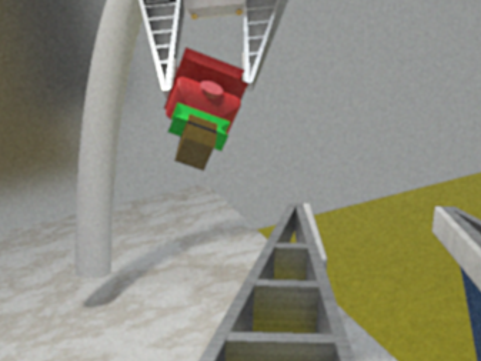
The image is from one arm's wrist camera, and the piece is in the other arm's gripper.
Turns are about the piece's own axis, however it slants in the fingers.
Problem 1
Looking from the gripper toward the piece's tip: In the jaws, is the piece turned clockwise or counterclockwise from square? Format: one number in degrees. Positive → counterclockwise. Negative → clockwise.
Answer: 28

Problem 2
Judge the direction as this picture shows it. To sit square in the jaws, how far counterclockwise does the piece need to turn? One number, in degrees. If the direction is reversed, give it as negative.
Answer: 28
